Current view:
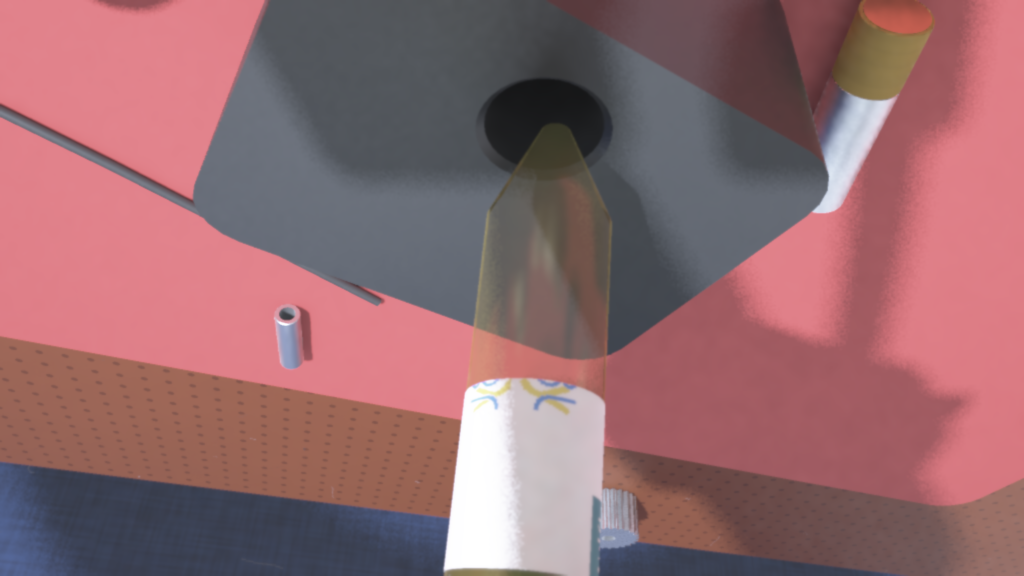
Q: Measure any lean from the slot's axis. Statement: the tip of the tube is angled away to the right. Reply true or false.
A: true
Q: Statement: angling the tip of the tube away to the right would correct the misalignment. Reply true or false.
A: false
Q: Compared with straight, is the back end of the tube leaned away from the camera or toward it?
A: Away from the camera
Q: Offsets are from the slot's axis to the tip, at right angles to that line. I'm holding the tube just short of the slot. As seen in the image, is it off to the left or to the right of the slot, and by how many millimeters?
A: To the right, 2.0 mm
